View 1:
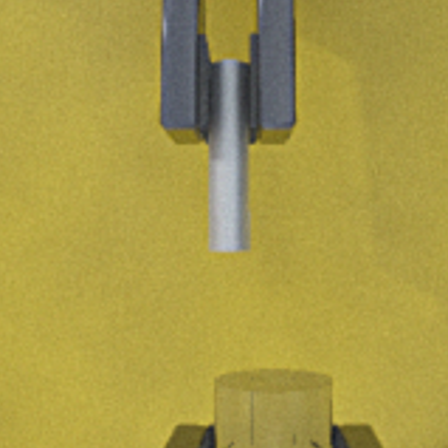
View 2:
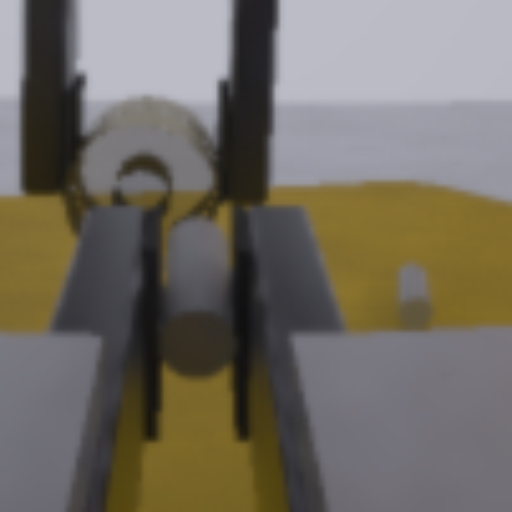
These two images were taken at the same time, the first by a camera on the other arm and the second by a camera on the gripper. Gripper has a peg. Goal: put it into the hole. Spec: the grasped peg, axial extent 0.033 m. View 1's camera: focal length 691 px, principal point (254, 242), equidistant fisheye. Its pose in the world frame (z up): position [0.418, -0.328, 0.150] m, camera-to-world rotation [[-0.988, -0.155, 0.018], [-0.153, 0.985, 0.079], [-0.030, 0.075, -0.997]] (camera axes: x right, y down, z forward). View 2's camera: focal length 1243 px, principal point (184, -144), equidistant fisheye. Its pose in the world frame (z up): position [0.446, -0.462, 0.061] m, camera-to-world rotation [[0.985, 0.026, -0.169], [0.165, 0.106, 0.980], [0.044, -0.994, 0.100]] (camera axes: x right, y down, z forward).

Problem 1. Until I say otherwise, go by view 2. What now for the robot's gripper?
Move the peg 7.7 mm left. Then slide it straight in.
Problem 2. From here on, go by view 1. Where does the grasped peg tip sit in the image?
(229, 251)
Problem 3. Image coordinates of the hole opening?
(273, 379)
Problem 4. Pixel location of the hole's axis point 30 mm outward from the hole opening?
(272, 210)
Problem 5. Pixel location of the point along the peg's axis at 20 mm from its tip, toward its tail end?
(229, 137)
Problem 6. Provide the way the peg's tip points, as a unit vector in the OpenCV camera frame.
[0.00, 1.00, 0.00]
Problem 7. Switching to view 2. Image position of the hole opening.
(141, 199)
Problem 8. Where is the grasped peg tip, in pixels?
(197, 246)
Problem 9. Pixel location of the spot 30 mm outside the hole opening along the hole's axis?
(129, 264)
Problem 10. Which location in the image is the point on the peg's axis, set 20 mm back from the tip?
(197, 300)
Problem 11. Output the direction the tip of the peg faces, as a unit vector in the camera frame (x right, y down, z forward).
[0.01, 0.03, 1.00]
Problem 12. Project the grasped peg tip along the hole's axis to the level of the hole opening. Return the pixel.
(196, 199)
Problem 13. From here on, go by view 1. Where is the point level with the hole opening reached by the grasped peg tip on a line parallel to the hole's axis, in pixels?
(230, 380)
